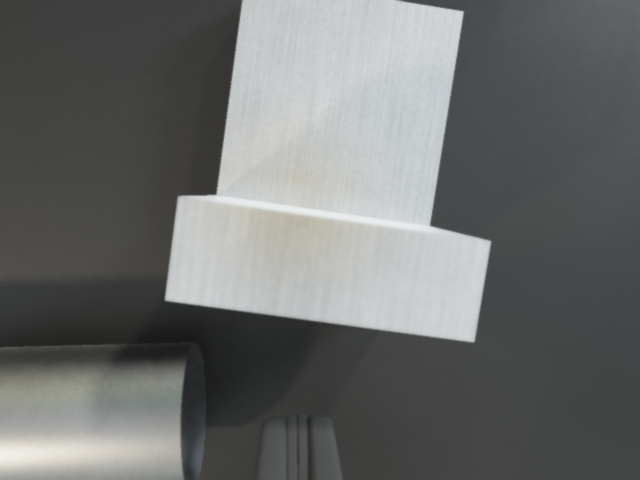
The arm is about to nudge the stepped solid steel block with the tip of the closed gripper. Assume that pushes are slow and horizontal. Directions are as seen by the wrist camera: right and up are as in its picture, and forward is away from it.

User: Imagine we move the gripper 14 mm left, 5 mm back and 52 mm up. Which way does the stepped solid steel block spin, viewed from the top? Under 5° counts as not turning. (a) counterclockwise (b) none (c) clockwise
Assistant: c

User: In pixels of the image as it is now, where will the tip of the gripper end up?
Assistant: [233, 190]

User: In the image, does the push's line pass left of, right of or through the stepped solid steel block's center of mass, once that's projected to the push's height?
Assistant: Left of it

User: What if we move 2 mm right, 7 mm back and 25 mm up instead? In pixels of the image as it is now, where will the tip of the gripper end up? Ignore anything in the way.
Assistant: [305, 316]

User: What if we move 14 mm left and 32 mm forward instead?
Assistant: [250, 390]

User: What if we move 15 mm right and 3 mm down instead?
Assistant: [366, 441]

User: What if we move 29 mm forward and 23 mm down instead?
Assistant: [301, 477]
